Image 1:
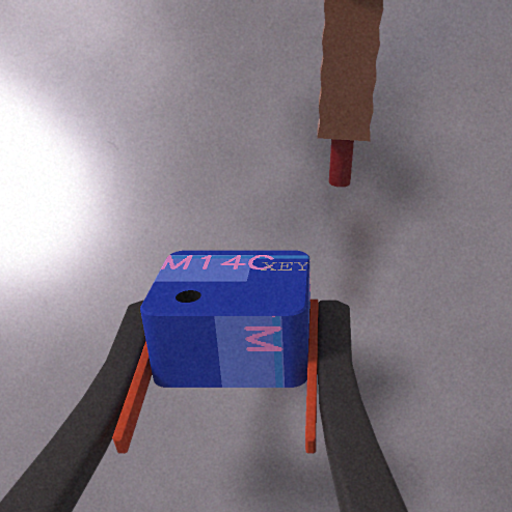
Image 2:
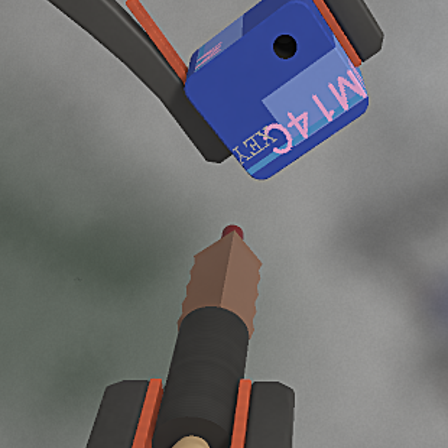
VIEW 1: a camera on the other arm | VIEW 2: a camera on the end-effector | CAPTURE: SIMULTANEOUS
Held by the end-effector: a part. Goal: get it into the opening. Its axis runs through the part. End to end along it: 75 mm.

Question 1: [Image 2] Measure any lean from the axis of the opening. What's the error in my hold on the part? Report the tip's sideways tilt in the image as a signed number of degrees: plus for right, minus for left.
3.7°

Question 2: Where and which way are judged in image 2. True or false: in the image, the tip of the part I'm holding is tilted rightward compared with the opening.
True

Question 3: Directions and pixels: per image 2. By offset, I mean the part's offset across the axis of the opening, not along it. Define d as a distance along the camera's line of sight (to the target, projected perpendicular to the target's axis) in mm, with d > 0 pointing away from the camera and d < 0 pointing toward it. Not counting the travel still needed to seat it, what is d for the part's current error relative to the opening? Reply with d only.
32.3

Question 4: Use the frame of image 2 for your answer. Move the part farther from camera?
No

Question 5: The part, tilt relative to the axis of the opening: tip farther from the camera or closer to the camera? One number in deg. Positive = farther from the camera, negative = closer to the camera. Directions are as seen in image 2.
-0.8

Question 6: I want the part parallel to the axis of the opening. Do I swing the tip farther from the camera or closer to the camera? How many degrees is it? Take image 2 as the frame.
Farther, 0.8°
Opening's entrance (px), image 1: (188, 296)
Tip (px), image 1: (339, 183)
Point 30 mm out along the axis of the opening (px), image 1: (165, 128)
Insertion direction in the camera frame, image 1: [0.00, 0.87, 0.50]
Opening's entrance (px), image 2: (285, 46)
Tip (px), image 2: (233, 233)
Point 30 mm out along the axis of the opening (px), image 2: (289, 102)
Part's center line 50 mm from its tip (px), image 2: (202, 395)
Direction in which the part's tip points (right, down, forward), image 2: [0.01, -0.62, 0.78]
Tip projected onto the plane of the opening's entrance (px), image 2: (234, 201)
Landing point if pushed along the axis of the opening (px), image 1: (338, 249)
